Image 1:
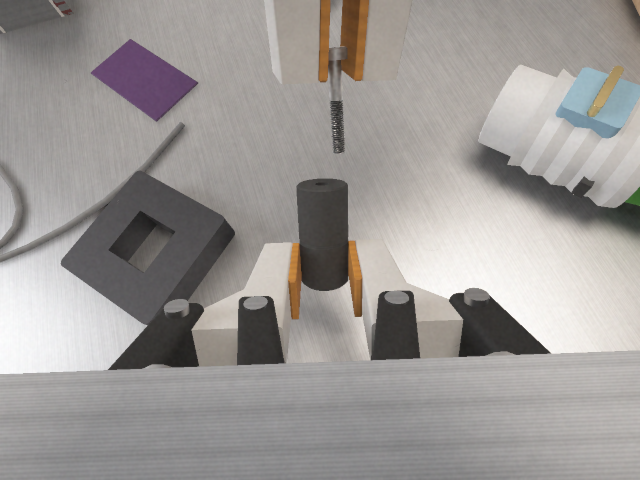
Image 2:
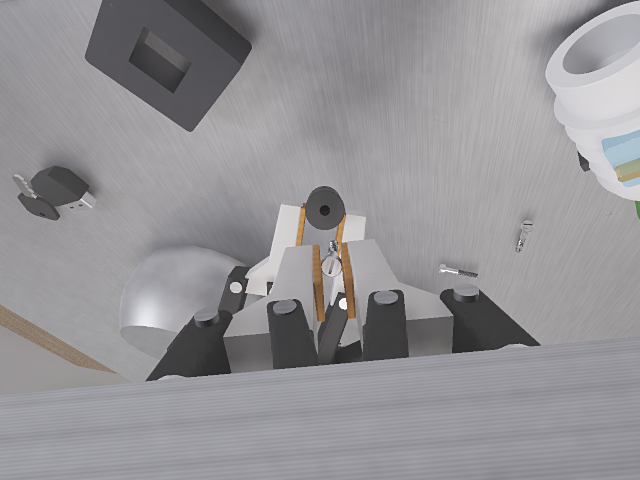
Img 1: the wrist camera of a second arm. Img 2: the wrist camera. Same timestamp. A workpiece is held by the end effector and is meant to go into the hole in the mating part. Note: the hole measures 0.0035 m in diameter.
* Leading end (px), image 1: (339, 152)
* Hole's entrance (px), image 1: (321, 183)
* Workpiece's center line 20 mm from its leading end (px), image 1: (333, 56)
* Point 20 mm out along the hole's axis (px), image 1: (319, 101)
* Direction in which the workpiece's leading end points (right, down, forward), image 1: [0.08, 0.89, 0.44]
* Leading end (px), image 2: (333, 244)
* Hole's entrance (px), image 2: (324, 210)
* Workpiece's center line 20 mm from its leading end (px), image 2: (331, 265)
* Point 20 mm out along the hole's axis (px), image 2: (325, 218)
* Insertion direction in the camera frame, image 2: [0.00, -0.18, 0.98]
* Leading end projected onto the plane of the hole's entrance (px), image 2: (332, 239)
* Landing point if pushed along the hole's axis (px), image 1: (339, 192)

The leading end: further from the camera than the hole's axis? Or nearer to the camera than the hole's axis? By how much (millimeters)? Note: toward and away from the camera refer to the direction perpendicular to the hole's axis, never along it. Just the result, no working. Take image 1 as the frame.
Nearer, 8.9 mm

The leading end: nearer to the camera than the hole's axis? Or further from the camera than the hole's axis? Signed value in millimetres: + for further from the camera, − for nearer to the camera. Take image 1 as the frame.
-8.9

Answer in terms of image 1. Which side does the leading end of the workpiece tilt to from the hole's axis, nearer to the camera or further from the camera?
Further

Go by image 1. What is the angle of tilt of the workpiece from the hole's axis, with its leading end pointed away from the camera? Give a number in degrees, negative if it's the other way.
5

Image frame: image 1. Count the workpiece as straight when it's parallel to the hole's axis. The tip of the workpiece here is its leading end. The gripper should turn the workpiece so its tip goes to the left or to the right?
So the tip goes to the left.

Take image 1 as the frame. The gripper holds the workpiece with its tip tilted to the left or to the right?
The tip is tilted to the right.

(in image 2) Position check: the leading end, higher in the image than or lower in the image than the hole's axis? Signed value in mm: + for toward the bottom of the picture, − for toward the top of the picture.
9.6

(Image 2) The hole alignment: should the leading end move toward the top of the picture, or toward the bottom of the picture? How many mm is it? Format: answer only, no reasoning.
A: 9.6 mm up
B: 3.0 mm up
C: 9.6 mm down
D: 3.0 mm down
A
